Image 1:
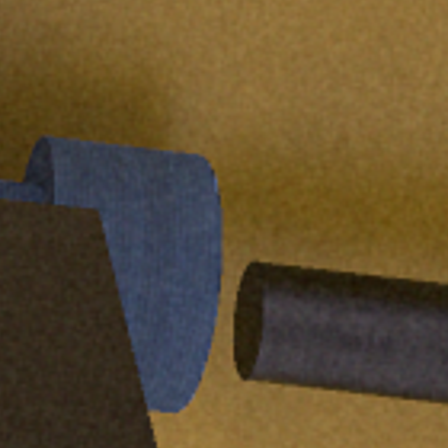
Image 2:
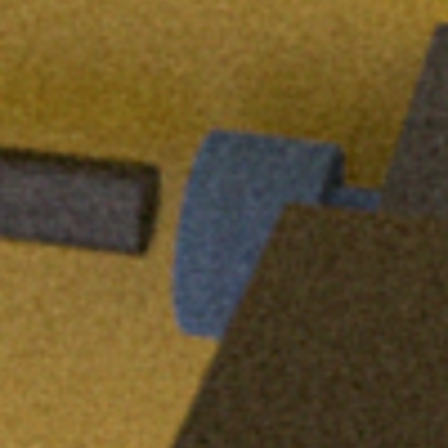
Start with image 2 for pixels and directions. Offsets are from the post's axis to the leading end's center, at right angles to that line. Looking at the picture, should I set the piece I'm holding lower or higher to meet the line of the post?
higher
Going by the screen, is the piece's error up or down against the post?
The error is down on the screen.
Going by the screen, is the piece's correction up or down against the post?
The correction is up on the screen.
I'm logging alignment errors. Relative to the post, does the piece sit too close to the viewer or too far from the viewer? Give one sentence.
It sits too far from the viewer.
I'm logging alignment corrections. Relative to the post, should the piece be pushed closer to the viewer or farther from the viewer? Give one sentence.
It should be pushed closer to the viewer.
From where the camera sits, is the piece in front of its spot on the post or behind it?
behind
